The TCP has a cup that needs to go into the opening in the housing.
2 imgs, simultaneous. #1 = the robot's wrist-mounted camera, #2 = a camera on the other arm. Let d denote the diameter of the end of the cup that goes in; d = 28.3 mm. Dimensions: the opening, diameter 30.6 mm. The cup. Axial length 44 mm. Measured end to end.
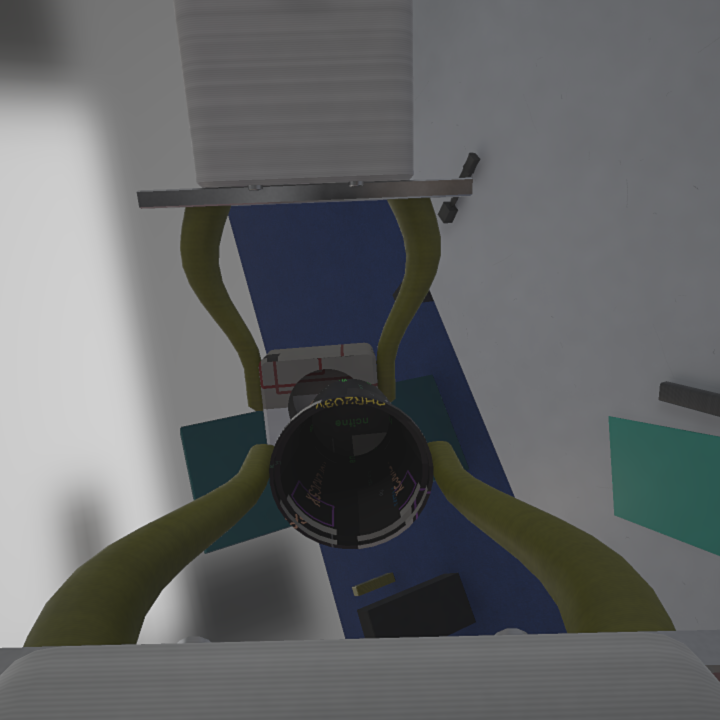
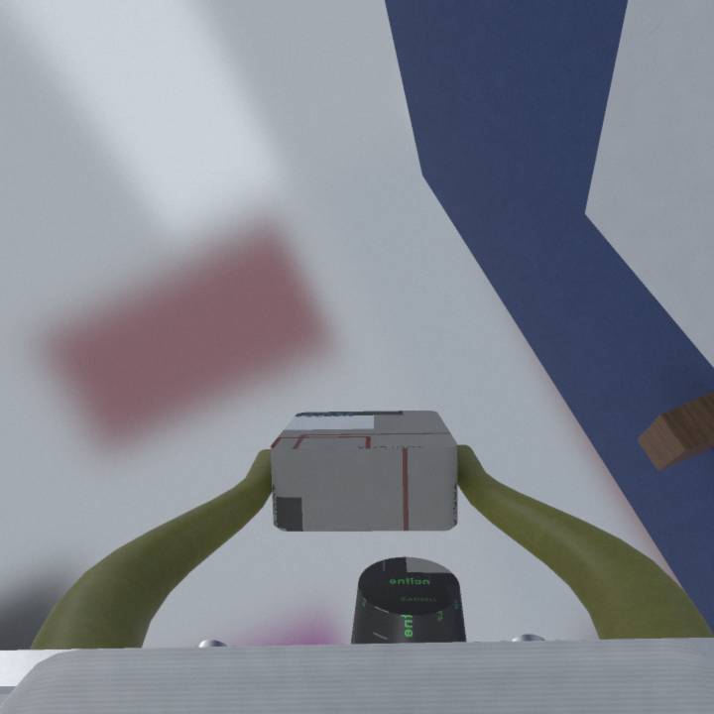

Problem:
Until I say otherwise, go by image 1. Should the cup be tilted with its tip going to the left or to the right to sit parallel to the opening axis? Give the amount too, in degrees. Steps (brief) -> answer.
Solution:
Tip at [350, 418]
30 mm back along its center line: [351, 453]
If it were straight, that would be at [352, 450]
The difference has a component of 0.8 px to the left
At about 3.55 px/mm, that's 0.8 / 3.55 = 0.2 mm
Its rear end leans asin(0.2 / 30) = 0° that way
So: 0°
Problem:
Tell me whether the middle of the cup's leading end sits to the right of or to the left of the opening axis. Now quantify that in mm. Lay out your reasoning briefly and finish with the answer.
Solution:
Tip at [350, 418], opening at [327, 407]
Gap along the axis ≈ 23.2 mm
Pushed straight in, it lands at [350, 400]
Its miss has a component of 22.2 px to the right
Scale that way ≈ 2.58 px/mm
Offset = 22.2 / 2.58 = 8.6 mm
So: 8.6 mm right
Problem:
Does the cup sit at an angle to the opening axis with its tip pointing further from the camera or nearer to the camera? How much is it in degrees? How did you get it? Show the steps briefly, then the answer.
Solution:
If it were straight, the cup would be seen about 17° from end-on
It's seen about 19° from end-on
Its rear end leans 19 - 17 = 2° further from the camera, so its tip points nearer to the camera
So: 2° nearer
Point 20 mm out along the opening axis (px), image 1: [325, 423]
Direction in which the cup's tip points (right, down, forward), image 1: [-0.02, -0.21, 0.98]
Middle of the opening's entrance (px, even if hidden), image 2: [375, 500]
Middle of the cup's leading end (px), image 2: [408, 583]
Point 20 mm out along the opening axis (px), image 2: [376, 568]
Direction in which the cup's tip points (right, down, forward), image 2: [-0.01, -0.99, -0.11]
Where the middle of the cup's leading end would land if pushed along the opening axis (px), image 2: [407, 502]
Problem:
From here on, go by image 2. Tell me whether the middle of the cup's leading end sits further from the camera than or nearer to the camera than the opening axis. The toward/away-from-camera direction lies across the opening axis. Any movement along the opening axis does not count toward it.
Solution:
Nearer
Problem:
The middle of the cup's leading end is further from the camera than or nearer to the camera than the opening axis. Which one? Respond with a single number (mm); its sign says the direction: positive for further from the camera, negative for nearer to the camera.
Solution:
-1.7
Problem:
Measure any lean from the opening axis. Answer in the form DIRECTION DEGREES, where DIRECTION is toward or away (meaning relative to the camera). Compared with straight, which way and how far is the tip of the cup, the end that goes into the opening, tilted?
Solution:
toward 2
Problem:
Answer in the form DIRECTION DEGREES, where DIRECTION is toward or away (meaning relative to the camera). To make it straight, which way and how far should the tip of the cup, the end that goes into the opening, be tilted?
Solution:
away 2
